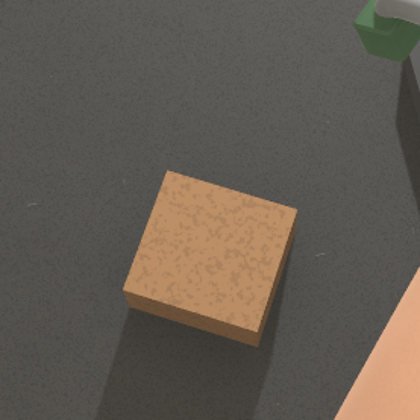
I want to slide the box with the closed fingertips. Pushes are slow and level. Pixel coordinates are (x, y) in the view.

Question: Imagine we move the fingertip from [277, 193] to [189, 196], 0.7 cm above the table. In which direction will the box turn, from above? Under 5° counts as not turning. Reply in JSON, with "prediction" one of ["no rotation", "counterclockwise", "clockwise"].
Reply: {"prediction": "counterclockwise"}
